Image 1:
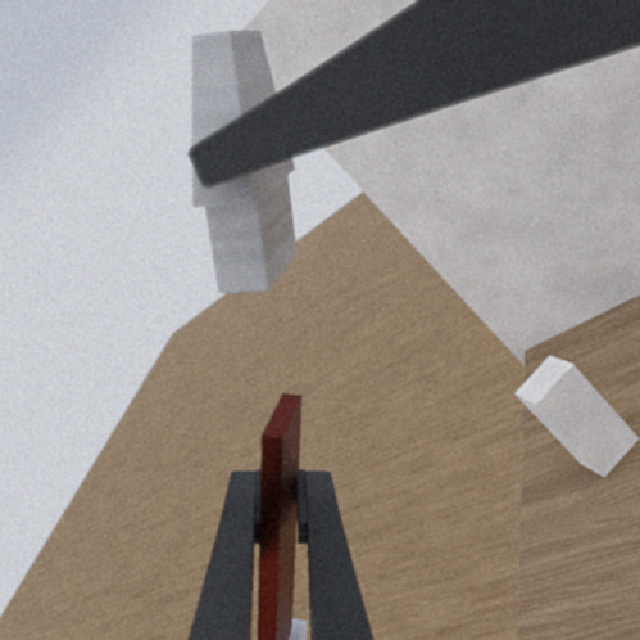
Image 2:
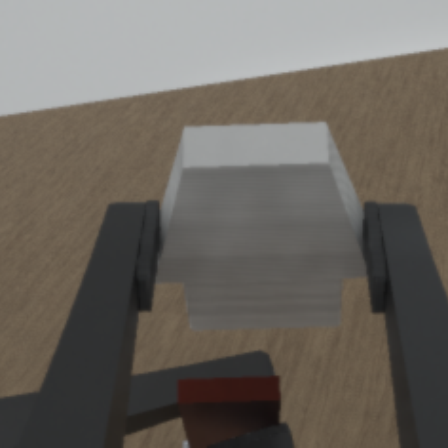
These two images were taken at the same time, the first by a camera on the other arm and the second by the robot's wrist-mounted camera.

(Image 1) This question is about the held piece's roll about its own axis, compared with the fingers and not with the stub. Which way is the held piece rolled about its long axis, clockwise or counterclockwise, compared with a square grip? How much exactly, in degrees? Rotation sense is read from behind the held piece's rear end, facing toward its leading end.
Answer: 1° counterclockwise

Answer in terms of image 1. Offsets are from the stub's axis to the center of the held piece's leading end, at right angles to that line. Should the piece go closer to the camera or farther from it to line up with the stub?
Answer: Closer

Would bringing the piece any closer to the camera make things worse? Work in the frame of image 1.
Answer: No

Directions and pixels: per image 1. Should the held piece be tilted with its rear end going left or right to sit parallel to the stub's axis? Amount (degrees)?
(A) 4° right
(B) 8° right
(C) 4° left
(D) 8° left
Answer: B

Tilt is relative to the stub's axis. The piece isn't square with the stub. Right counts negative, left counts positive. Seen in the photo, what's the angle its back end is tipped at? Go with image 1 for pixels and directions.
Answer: 8°

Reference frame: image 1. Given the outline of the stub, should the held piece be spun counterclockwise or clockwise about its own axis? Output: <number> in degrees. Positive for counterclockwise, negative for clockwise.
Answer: 1

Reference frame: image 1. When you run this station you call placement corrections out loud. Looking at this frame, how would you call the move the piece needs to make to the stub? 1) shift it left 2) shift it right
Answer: 2

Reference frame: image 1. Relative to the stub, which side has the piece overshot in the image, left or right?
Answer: Left
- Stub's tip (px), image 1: x=282, y=414
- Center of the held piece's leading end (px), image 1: x=260, y=272
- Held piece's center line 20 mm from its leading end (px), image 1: x=244, y=153
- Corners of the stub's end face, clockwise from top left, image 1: x=282, y=392, x=302, y=395, x=282, y=438, x=261, y=435
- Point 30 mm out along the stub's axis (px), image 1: x=288, y=244
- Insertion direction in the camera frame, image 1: [-0.03, 0.93, 0.36]
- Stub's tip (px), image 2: x=228, y=389
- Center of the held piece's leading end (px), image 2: x=264, y=300
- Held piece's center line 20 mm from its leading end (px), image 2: x=260, y=226
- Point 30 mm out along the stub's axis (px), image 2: x=222, y=328
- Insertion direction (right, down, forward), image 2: [0.02, 0.59, 0.81]
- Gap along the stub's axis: 23.0 mm
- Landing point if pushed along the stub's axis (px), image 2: x=265, y=349
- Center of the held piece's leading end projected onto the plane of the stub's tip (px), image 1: x=258, y=395
